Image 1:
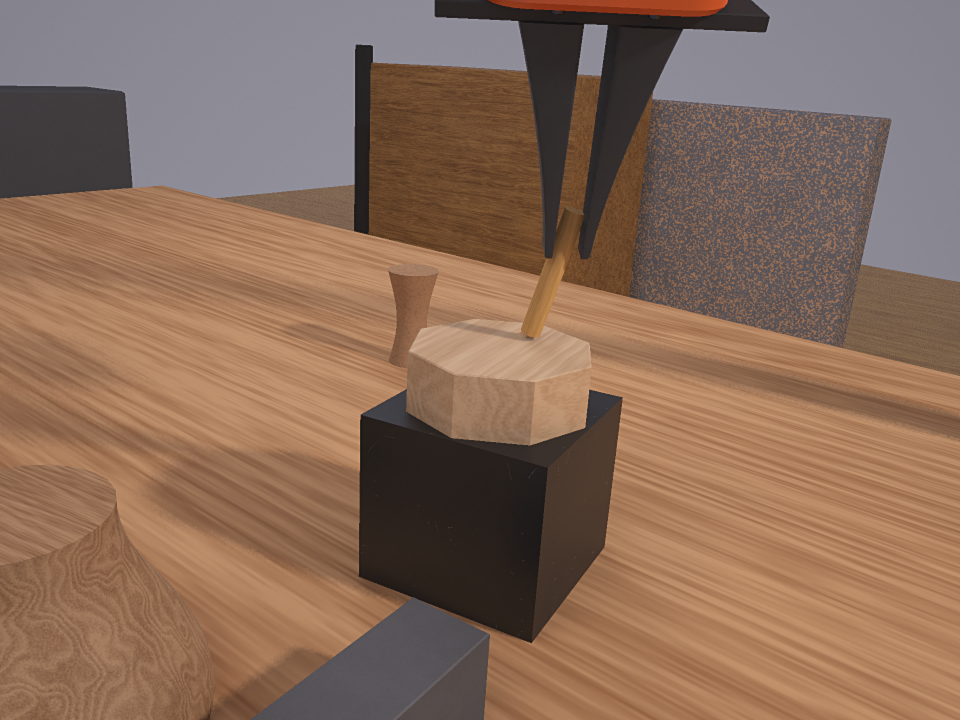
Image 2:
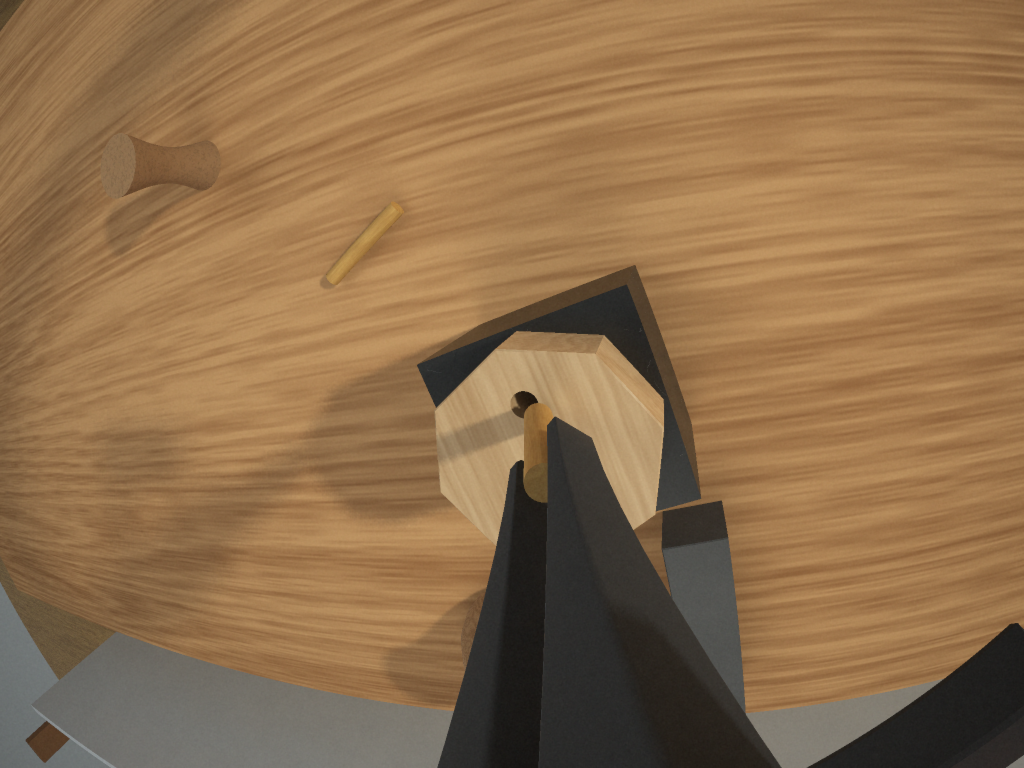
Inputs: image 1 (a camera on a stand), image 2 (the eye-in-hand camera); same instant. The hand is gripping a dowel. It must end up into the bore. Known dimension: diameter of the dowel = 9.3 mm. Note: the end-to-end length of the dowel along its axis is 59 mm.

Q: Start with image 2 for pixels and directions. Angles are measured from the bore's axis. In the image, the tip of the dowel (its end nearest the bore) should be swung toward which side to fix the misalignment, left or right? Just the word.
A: right
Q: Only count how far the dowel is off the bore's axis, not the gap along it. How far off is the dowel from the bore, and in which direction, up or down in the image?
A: 2.6 mm down
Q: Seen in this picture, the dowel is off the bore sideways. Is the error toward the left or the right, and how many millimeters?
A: Toward the right, 5.4 mm
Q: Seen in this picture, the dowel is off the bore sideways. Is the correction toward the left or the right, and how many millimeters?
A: Toward the left, 5.4 mm
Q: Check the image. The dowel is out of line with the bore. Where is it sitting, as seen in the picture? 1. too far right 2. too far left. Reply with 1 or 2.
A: 1
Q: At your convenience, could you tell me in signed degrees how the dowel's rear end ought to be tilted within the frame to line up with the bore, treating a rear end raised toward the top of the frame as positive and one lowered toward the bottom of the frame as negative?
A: -7°
